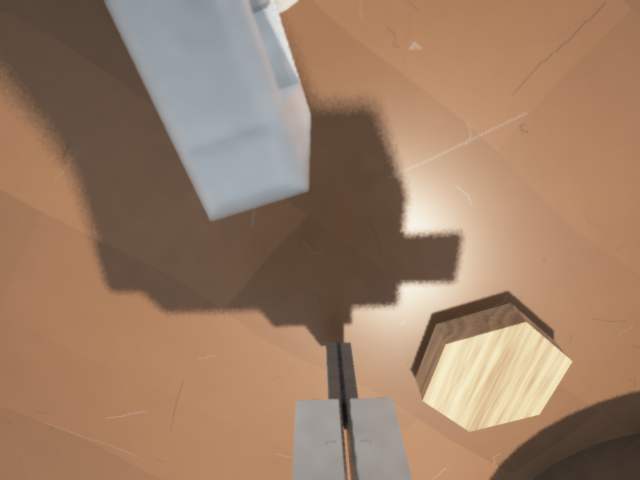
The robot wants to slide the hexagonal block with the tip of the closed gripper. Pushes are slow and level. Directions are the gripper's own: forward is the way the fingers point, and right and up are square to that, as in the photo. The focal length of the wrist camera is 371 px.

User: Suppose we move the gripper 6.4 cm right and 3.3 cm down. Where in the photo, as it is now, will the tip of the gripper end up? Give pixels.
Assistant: (476, 405)

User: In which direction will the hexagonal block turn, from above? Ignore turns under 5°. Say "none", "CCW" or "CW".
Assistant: CCW

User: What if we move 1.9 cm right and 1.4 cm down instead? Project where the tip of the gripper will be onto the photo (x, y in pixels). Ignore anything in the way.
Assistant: (381, 377)

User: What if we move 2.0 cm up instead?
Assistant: (338, 315)

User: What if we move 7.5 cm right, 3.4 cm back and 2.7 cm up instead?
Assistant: (585, 355)

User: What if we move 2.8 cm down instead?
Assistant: (338, 401)

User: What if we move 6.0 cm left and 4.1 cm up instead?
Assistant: (176, 273)
